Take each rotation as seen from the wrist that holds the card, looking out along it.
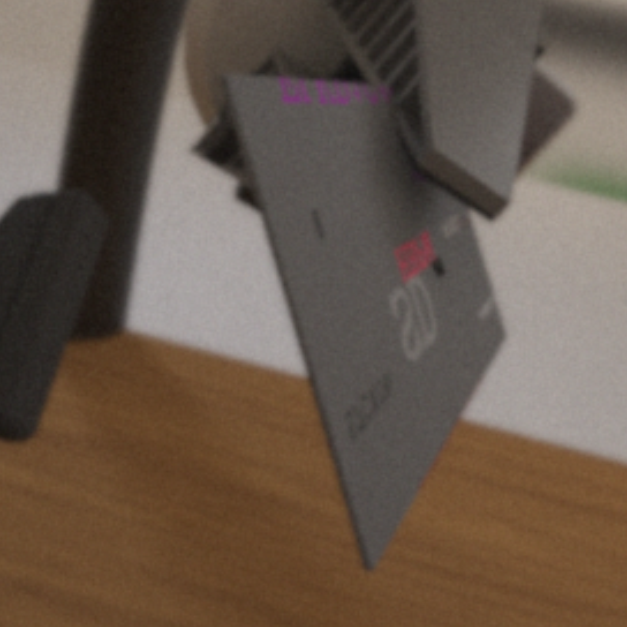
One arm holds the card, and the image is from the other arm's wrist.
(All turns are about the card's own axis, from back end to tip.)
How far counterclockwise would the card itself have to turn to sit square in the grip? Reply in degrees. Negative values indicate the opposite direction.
-30
